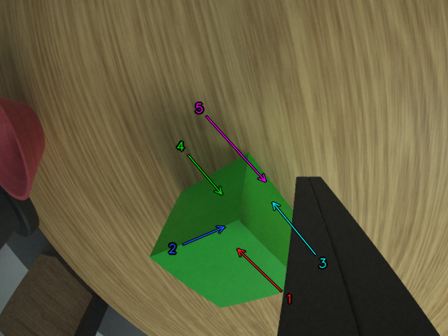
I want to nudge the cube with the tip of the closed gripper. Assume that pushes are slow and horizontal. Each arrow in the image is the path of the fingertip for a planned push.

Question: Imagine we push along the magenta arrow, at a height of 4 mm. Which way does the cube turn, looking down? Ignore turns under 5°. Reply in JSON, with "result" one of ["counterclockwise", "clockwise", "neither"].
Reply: {"result": "clockwise"}
